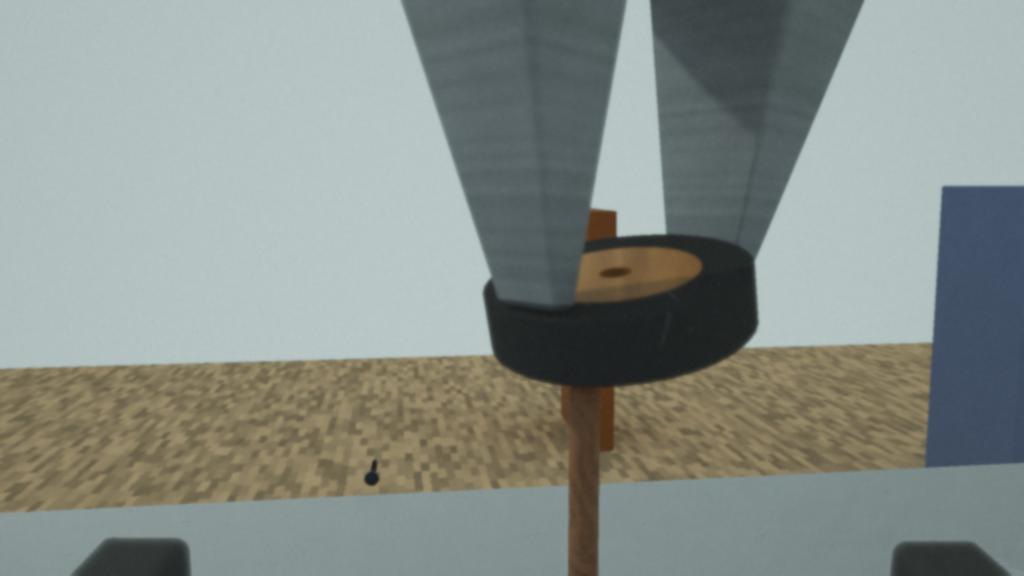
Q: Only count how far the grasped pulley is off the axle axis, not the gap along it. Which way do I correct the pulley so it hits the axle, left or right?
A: left
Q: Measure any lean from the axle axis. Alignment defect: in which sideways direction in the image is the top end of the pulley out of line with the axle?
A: Left
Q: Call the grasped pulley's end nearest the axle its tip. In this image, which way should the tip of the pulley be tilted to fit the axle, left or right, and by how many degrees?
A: Left, 7 degrees
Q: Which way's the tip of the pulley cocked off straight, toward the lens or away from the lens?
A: Away
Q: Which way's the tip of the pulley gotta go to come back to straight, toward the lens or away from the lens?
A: Toward
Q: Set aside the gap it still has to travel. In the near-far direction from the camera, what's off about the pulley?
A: It's too far from the camera.
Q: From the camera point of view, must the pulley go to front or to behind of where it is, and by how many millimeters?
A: To front, 2 mm
